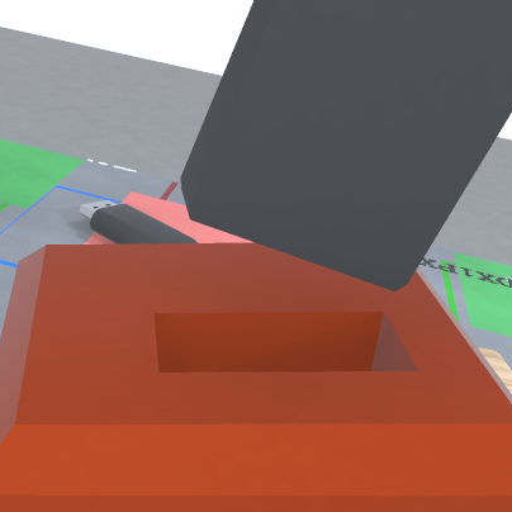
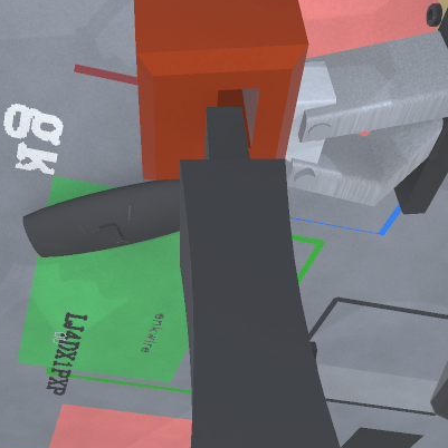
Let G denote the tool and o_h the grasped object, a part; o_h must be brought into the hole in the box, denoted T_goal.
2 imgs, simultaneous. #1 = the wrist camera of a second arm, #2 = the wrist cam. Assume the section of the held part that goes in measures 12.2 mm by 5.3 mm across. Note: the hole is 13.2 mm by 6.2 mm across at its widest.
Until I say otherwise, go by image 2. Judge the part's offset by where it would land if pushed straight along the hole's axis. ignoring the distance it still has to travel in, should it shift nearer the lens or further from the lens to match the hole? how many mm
further from the lens, 0.7 mm
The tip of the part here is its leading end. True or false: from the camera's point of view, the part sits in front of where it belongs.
True
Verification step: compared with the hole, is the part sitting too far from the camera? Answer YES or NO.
NO
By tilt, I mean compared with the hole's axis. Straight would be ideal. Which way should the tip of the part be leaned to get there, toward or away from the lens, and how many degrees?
Toward the lens, 21°
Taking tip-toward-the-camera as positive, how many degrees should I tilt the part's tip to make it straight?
21 degrees
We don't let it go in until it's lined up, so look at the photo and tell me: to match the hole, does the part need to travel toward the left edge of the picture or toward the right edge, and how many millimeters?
Toward the right edge, 2.5 mm
